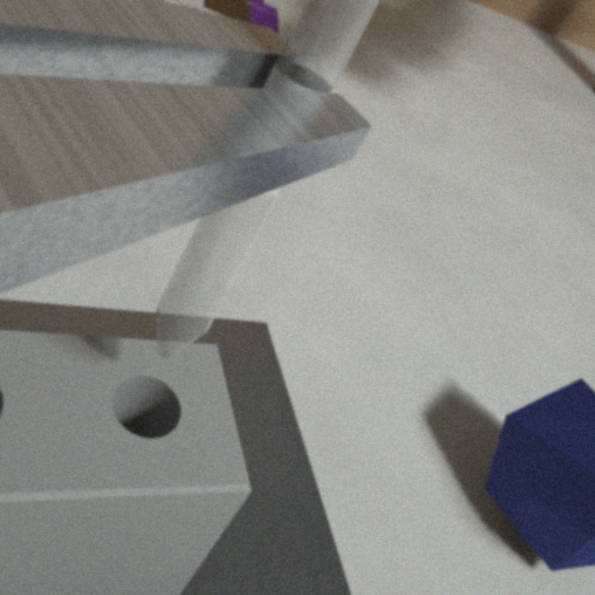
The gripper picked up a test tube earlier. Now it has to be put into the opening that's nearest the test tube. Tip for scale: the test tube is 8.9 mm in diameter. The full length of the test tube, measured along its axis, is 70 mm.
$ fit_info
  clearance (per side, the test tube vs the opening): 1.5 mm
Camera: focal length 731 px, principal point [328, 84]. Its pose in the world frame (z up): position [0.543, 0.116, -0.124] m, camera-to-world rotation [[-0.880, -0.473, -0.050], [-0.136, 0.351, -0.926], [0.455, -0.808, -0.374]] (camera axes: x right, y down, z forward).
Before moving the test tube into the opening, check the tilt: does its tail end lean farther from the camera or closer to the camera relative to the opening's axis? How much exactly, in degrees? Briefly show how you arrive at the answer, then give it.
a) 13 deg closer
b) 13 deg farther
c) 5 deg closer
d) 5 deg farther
Tip at [164, 353]
50 mm back along its center line: [295, 93]
If it were straight, that would be at [299, 109]
The difference has a component of 13.4 px farther from the camera
At about 2.93 px/mm, that's 13.4 / 2.93 = 4.6 mm
Its tail end leans asin(4.6 / 50) = 5° that way, so its tip points closer to the camera
Final answer: d
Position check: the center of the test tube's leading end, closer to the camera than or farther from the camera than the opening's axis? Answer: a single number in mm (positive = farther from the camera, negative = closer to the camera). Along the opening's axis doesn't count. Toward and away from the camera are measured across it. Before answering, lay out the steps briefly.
Tip at [164, 353], opening at [147, 406]
Gap along the axis ≈ 11.4 mm
Pushed straight in, it lands at [139, 398]
Its miss has a component of 2.8 px farther from the camera
Scale that way ≈ 4.99 px/mm
Offset = 2.8 / 4.99 = 0.6 mm
Final answer: 0.6
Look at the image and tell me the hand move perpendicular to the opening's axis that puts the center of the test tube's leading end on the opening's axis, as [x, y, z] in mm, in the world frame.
[-1.7, 0.6, 0.0]
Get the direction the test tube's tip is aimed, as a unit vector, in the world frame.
[-0.03, 0.09, -1.00]
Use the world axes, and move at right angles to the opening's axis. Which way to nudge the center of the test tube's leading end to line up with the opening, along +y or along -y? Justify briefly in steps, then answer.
Move right ≈ 1.7 mm, along [-1.00, 0.04, 0.00]
Move farther from the camera ≈ -0.6 mm, along [-0.04, -1.00, 0.00]
y: 1.7 × 0.04 + -0.6 × -1.0 = 0.7 mm
Final answer: +y
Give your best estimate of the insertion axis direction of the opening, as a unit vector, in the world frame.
[0.00, 0.00, -1.00]
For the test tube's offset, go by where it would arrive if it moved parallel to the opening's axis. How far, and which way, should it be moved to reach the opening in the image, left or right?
1.7 mm right
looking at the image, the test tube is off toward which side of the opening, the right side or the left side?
the left side
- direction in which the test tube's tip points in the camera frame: [-0.44, 0.85, 0.29]
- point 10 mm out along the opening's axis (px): [169, 366]
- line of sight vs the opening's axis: 41 deg
